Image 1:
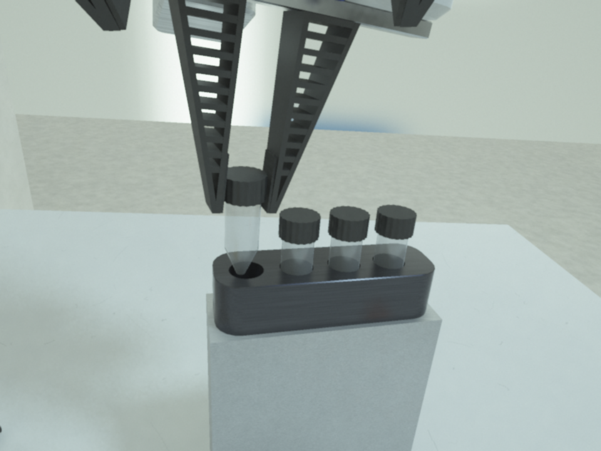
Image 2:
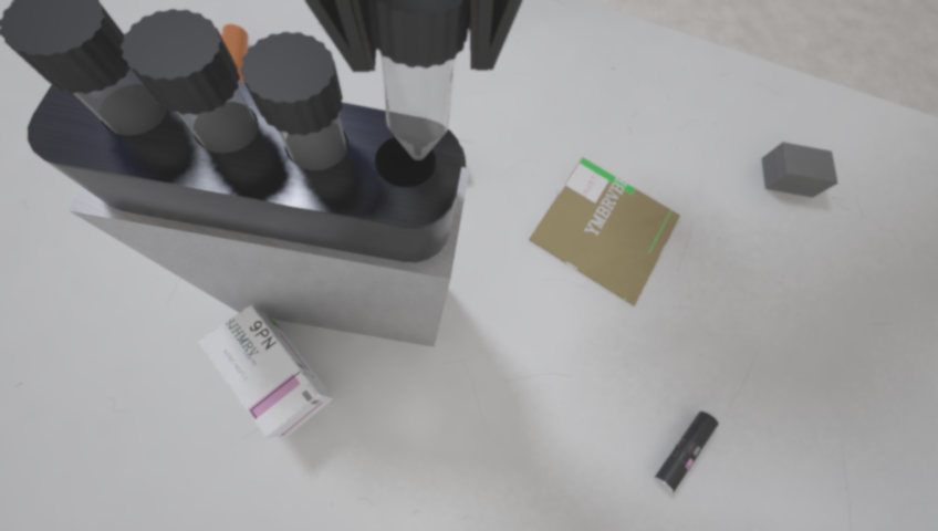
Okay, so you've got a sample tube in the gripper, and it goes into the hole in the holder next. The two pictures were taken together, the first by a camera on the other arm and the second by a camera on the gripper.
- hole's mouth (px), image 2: (405, 160)
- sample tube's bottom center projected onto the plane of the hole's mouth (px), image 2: (418, 154)
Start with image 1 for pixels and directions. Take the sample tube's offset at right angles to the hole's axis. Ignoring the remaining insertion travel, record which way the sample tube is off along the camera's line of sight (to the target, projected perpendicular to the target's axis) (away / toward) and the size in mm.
Toward, 3 mm
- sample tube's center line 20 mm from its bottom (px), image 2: (418, 91)
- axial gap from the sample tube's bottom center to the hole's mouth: 0 mm
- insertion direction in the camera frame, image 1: [-0.07, 0.91, 0.40]
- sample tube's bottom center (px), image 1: (240, 272)
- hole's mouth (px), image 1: (246, 269)
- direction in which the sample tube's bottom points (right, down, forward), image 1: [-0.09, 0.89, 0.45]
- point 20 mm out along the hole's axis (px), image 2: (403, 103)
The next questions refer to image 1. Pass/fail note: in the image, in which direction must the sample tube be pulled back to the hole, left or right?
Right
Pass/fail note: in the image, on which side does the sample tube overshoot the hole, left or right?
Left
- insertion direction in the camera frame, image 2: [-0.10, 0.34, 0.94]
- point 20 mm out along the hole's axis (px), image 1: (247, 226)
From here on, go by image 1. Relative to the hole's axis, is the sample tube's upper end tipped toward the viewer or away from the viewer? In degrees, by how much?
3.0 deg toward
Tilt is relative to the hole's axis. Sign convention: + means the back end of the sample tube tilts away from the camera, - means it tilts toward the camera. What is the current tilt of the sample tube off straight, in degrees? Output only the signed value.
-3.0
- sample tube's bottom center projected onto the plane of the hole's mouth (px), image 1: (240, 273)
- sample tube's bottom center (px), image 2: (418, 154)
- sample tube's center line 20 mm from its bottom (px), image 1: (242, 229)
